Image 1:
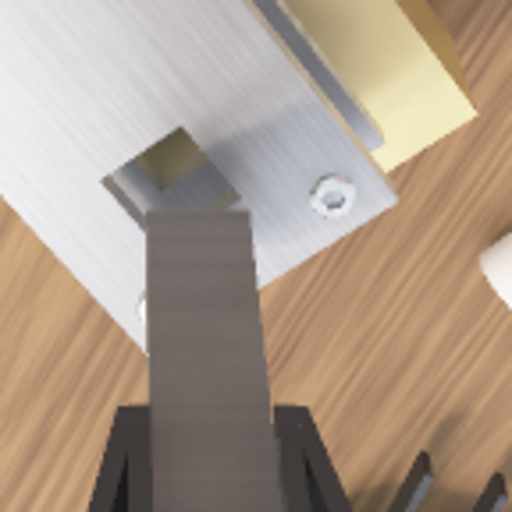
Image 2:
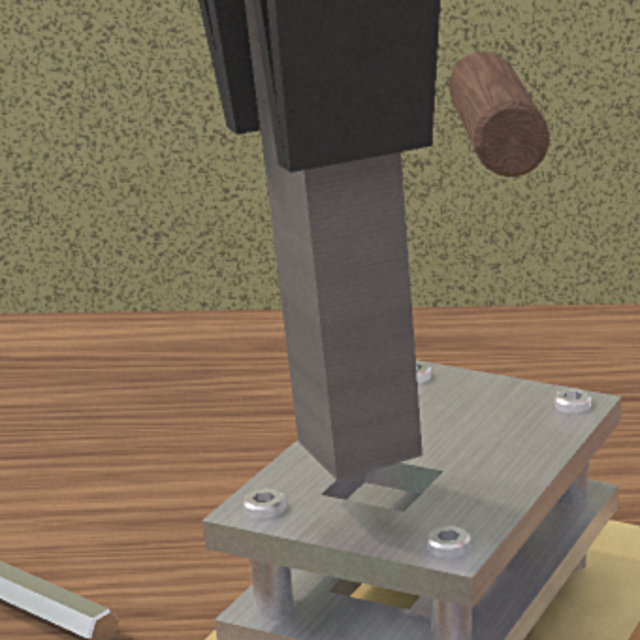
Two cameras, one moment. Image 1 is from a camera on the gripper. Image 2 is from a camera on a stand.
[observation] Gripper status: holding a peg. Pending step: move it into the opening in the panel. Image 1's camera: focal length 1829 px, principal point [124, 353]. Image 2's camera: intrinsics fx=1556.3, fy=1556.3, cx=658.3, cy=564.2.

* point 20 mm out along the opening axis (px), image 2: [375, 339]
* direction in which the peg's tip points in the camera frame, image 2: [-0.02, 0.84, 0.55]
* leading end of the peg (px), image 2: [360, 448]
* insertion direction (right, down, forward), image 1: [0.01, -0.55, 0.84]
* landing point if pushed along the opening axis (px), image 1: [195, 221]
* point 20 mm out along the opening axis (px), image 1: [172, 278]
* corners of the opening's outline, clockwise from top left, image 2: [320, 494], [362, 455], [443, 471], [404, 511]
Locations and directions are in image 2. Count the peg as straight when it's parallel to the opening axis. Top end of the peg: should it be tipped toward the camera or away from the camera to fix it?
away
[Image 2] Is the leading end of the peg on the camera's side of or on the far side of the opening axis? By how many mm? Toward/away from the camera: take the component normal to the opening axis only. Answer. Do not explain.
camera's side, 4.4 mm
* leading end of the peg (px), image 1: [196, 252]
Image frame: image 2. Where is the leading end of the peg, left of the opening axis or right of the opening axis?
left
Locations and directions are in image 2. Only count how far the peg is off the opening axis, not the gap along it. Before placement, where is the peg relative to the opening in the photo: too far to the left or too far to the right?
It's too far to the left.
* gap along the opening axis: 7.3 mm
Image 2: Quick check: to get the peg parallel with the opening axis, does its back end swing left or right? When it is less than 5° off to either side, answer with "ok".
ok
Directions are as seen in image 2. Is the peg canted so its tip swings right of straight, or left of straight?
Right
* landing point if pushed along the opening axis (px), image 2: [363, 500]
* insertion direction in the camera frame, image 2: [-0.04, 0.85, 0.52]
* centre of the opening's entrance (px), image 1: [170, 189]
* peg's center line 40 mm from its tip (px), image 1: [210, 476]
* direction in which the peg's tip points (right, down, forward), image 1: [0.00, -0.58, 0.81]
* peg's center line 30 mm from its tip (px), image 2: [337, 217]
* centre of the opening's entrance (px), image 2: [383, 482]
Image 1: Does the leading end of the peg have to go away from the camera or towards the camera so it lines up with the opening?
towards
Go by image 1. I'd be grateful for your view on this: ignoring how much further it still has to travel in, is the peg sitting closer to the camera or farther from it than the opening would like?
farther
